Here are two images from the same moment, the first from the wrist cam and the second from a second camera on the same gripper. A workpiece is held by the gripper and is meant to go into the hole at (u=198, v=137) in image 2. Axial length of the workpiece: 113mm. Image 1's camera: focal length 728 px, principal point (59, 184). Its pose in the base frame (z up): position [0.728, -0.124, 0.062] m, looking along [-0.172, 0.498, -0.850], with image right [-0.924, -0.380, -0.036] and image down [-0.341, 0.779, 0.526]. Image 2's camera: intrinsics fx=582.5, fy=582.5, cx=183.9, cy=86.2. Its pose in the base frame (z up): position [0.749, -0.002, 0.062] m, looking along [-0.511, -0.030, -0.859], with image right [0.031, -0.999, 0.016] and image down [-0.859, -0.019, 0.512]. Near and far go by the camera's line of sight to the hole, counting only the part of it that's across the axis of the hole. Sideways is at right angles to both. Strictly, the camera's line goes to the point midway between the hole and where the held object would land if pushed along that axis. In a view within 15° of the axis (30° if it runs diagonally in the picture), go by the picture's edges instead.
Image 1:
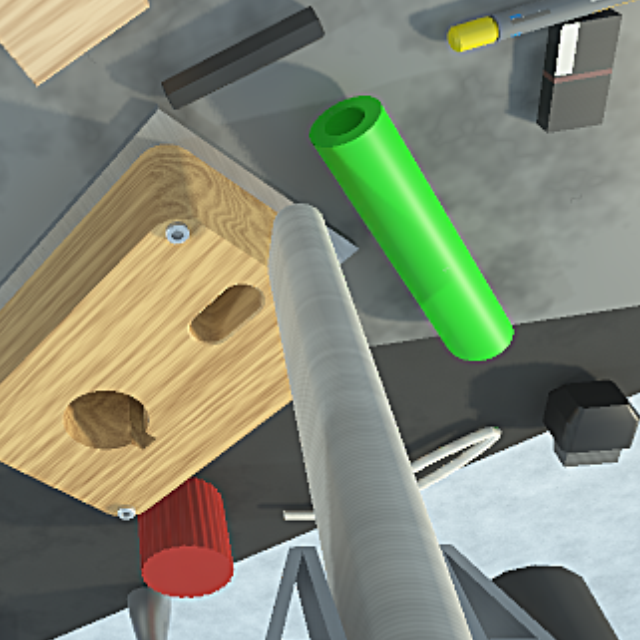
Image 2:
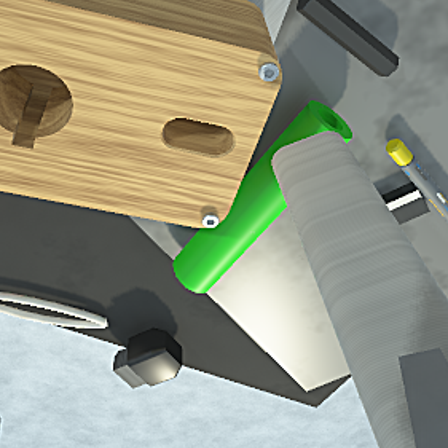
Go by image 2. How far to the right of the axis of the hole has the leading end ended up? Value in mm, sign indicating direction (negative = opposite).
33

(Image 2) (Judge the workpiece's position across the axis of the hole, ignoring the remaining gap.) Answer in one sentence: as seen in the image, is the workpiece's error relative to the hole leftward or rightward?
Its error is rightward.

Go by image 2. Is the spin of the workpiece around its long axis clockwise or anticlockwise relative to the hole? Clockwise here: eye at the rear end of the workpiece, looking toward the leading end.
Anticlockwise

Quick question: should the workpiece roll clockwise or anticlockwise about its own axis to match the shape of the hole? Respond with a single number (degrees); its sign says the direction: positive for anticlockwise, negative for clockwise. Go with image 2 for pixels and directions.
-37

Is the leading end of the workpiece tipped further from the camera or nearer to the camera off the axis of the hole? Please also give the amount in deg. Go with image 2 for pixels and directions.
Further, 7°

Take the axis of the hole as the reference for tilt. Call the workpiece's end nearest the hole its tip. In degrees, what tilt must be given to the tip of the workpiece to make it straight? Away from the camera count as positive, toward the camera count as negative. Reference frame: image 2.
-7°

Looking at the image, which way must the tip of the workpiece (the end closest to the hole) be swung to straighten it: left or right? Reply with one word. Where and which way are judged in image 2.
right

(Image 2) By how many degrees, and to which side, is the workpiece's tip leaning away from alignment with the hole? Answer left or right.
4 degrees, left

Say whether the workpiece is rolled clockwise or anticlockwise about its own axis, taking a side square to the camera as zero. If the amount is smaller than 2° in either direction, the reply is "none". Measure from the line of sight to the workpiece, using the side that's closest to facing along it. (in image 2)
Clockwise

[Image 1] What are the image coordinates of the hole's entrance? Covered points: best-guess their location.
(225, 315)

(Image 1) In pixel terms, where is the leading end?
(295, 246)

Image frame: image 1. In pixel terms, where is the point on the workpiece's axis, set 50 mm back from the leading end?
(333, 389)

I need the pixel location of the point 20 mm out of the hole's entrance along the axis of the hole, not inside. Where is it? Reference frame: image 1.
(238, 369)

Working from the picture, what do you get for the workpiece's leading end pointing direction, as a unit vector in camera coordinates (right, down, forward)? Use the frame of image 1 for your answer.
[0.15, -0.45, 0.88]

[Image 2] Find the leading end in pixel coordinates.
(308, 154)

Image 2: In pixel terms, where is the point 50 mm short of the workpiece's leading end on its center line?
(363, 262)

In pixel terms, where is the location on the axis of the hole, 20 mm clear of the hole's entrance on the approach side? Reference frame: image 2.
(200, 177)

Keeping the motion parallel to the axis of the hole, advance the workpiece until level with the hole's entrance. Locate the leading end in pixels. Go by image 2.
(302, 135)

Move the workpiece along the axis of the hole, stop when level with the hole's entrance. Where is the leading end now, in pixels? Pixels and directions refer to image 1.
(285, 222)

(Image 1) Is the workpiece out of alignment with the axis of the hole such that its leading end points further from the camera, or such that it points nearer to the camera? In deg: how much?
Further, 7°

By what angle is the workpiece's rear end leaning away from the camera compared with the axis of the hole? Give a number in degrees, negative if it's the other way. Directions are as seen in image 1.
-7
